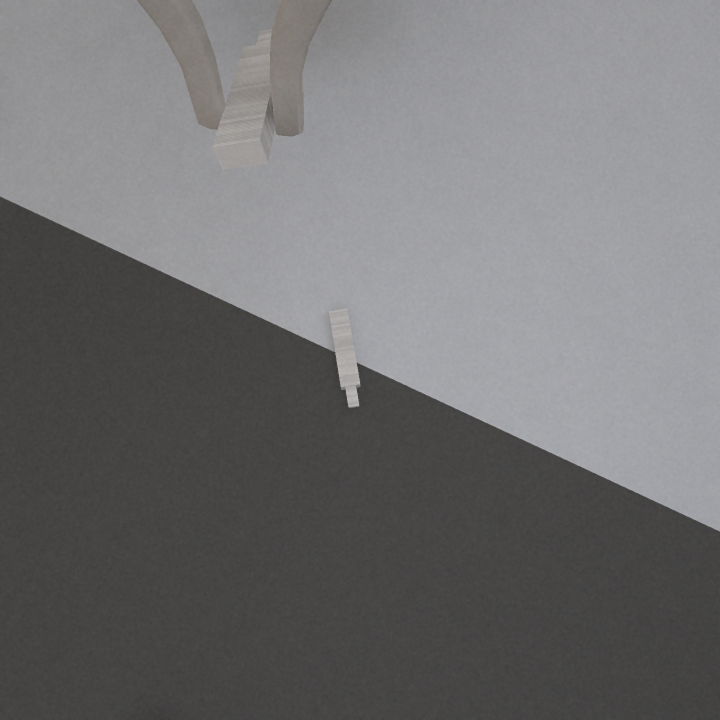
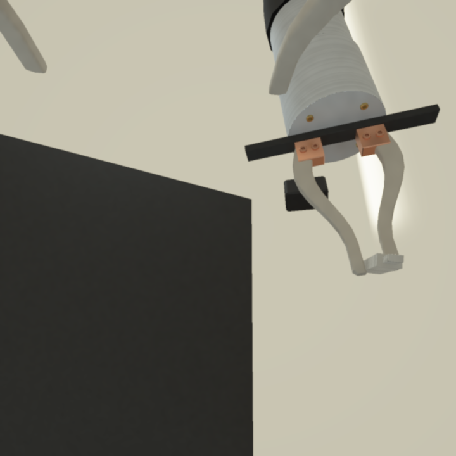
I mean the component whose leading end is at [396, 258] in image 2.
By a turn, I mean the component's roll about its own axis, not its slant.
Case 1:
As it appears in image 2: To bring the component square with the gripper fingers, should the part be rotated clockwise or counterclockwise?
Counterclockwise

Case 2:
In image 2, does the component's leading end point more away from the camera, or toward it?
Toward

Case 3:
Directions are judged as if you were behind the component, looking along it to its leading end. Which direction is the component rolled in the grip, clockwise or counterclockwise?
Counterclockwise

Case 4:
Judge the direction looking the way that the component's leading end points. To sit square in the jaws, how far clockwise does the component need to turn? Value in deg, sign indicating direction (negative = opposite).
15

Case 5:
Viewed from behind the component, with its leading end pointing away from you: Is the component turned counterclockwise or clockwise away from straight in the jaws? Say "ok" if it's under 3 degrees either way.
Counterclockwise
